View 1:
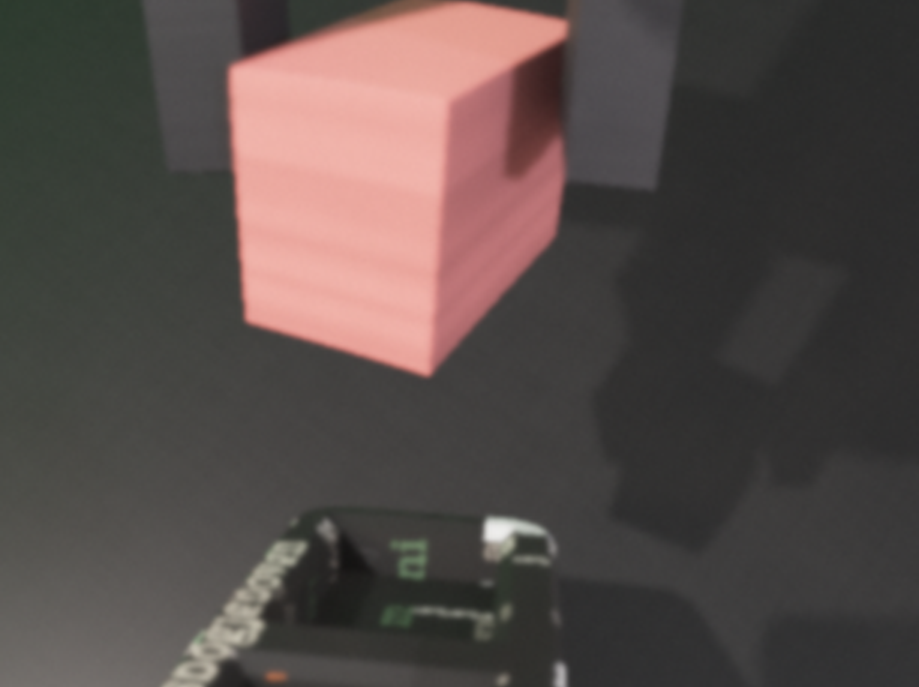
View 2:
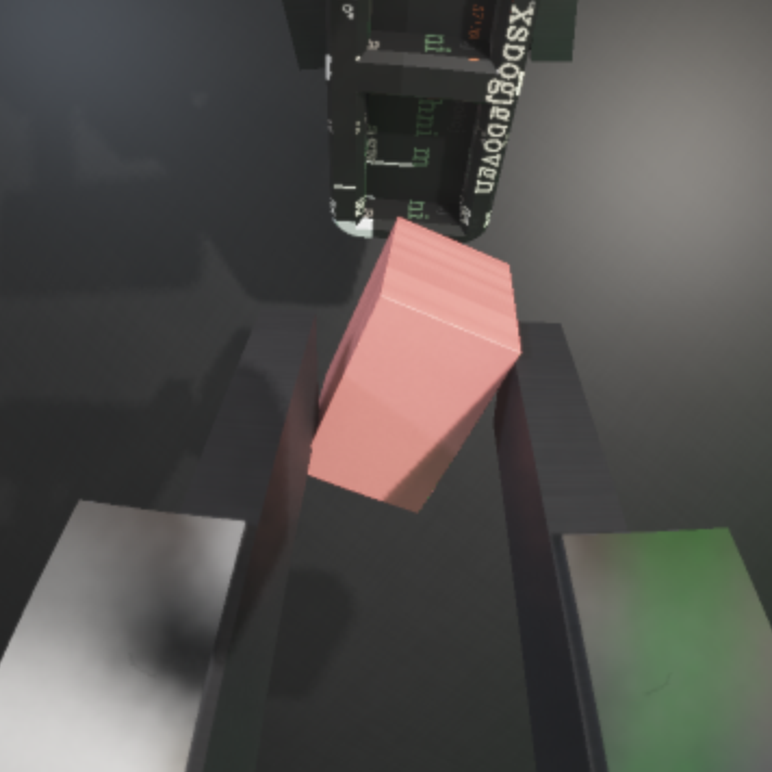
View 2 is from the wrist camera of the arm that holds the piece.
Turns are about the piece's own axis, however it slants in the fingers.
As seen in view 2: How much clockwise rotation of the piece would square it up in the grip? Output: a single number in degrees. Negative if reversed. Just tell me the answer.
-21
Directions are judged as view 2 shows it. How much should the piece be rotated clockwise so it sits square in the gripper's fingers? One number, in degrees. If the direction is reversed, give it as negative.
-21
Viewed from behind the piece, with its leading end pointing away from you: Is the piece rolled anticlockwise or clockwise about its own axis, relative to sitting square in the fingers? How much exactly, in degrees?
clockwise, 21 degrees
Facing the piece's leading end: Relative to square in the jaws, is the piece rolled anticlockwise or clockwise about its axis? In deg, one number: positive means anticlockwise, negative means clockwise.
21
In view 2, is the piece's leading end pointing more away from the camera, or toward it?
away
